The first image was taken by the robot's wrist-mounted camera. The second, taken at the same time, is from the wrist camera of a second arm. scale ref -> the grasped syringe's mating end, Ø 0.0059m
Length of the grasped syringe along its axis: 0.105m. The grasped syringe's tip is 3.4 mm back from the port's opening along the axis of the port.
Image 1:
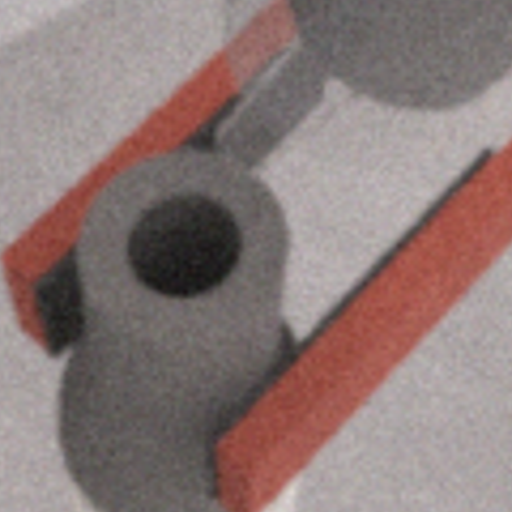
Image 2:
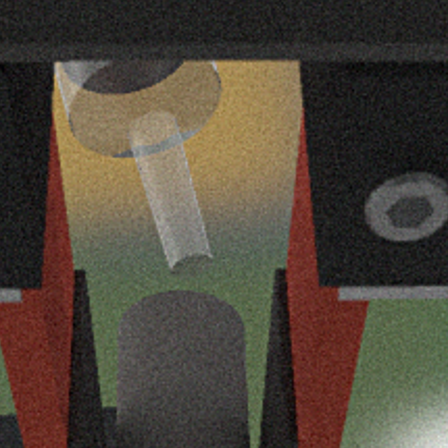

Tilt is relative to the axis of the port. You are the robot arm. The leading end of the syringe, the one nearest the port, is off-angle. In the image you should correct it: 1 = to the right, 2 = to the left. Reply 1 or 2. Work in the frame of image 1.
1
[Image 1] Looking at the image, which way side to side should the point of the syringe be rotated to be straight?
Right
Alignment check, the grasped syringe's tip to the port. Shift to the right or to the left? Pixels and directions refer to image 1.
left
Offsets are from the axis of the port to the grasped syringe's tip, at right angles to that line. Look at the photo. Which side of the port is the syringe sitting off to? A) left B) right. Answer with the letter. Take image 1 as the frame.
B
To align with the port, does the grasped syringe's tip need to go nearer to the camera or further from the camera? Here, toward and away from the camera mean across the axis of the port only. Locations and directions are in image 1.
nearer
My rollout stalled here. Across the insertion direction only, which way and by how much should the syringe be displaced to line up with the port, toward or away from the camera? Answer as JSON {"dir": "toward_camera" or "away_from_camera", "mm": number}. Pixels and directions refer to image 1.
{"dir": "toward_camera", "mm": 6.3}
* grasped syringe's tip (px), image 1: (246, 147)
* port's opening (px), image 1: (184, 245)
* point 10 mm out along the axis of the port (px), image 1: (184, 198)
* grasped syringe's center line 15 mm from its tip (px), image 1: (321, 74)
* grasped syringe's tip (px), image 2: (192, 266)
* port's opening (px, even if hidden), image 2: (181, 333)
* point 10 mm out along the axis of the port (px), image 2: (180, 267)
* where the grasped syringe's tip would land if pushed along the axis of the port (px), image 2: (192, 290)
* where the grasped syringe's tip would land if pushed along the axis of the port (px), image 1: (245, 163)
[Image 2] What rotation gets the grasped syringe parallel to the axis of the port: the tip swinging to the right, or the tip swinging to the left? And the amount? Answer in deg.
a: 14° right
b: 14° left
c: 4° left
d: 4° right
b
